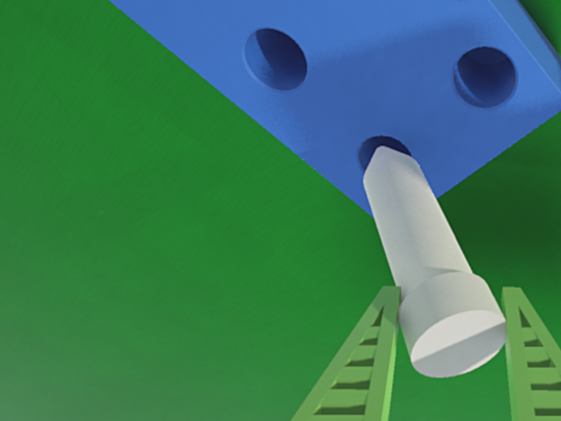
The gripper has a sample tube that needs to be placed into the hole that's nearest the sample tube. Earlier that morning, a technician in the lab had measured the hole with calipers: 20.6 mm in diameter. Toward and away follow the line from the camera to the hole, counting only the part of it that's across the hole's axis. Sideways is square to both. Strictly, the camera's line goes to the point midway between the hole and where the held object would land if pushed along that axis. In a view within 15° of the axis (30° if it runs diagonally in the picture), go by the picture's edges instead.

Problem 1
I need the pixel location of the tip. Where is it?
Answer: (382,152)
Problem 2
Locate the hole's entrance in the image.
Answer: (385,161)
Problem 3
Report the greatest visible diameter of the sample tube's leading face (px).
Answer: 14 px
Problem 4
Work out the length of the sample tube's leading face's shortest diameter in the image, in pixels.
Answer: 12 px
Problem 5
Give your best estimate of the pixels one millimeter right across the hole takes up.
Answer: 2.7
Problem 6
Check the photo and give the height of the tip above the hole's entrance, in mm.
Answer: 1.7 mm
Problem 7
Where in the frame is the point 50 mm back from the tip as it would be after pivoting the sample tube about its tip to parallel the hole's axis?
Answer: (346,242)
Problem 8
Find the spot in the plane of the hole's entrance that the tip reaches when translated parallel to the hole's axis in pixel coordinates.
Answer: (383,149)
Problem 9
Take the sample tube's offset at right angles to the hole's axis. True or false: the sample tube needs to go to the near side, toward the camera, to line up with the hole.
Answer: False
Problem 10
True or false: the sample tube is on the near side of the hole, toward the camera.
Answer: True
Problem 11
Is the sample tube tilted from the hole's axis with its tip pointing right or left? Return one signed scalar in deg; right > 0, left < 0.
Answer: -21.7
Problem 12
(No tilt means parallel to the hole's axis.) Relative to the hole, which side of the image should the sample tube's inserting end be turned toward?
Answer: Right
